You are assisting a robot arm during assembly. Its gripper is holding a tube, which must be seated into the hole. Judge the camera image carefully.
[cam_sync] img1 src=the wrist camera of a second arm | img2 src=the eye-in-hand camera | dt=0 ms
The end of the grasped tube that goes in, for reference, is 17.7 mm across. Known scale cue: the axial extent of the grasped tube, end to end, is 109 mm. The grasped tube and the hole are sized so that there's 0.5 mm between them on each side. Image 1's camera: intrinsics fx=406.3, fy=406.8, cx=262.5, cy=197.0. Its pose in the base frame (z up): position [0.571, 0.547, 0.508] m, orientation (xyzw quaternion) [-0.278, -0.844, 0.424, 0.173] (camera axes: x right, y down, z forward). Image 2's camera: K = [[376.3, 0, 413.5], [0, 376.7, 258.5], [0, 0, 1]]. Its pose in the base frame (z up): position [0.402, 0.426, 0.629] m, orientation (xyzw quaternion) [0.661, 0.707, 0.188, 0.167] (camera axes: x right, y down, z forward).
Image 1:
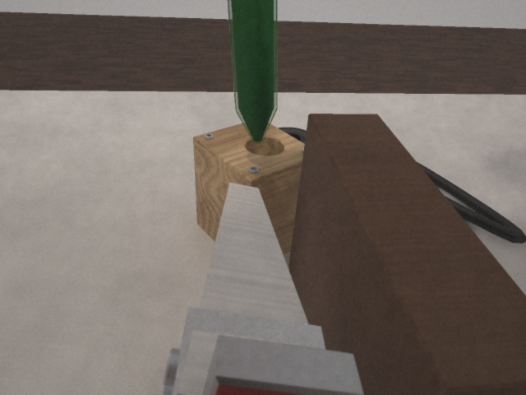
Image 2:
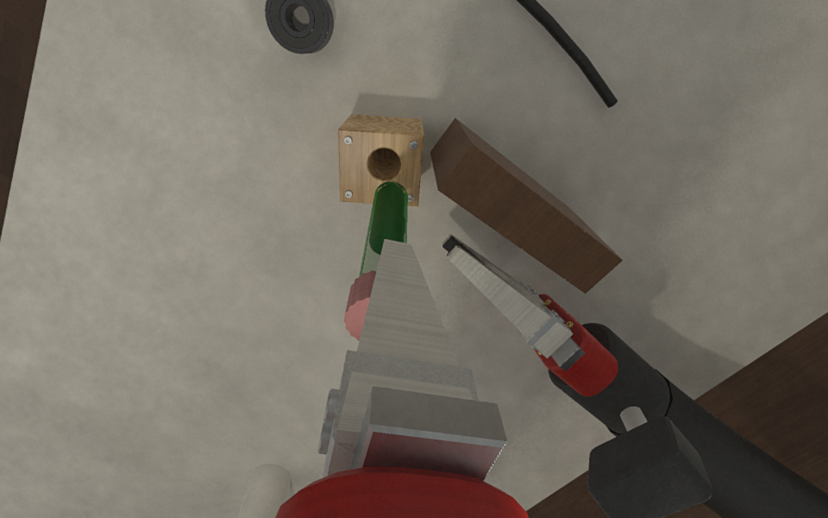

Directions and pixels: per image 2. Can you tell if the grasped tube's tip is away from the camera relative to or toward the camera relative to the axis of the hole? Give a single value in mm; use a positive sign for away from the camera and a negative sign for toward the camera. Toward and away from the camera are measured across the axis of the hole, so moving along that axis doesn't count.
8

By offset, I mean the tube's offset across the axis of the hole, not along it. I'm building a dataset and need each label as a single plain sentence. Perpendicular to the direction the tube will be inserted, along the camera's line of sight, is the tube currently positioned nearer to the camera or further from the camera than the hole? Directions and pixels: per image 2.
It is positioned further from the camera.

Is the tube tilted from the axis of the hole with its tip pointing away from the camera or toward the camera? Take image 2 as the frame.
toward

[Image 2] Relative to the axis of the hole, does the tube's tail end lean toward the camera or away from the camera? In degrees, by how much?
5.8° away
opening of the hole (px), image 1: [265, 145]
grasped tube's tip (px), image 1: [257, 141]
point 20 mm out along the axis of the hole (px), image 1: [267, 105]
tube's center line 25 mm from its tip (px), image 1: [255, 87]
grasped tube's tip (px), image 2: [392, 184]
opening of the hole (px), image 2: [384, 164]
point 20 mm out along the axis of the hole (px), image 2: [382, 175]
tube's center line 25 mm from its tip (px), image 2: [390, 204]
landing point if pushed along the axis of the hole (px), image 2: [392, 180]
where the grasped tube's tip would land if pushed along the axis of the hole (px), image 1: [256, 154]

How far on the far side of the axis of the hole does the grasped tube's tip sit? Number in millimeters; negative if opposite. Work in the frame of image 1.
-10

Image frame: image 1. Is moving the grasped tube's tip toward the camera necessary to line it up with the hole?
no
